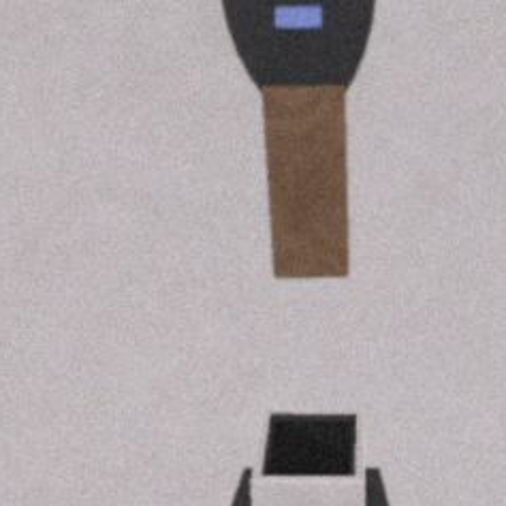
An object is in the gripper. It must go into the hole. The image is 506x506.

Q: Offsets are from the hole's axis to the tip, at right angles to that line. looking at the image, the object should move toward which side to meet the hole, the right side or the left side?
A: the left side

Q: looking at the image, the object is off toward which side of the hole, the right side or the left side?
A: the right side

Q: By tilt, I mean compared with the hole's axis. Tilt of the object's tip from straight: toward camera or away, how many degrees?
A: Away, 1.9°
